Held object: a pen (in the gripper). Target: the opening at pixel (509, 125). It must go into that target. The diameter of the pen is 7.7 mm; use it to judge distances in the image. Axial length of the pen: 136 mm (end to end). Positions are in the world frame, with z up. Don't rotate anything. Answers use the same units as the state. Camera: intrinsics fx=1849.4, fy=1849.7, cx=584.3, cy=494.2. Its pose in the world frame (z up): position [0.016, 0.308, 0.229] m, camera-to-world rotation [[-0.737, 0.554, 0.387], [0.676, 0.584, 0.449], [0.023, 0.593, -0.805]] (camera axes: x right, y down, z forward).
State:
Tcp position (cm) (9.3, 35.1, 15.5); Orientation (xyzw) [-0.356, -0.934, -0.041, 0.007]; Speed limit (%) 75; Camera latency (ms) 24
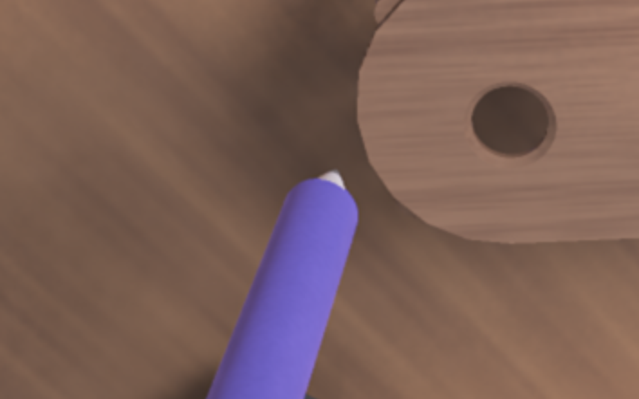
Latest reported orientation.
[-0.356, -0.934, -0.041, 0.007]
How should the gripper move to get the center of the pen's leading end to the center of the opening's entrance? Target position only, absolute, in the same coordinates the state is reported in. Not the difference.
(7.8, 36.3, 14.6)
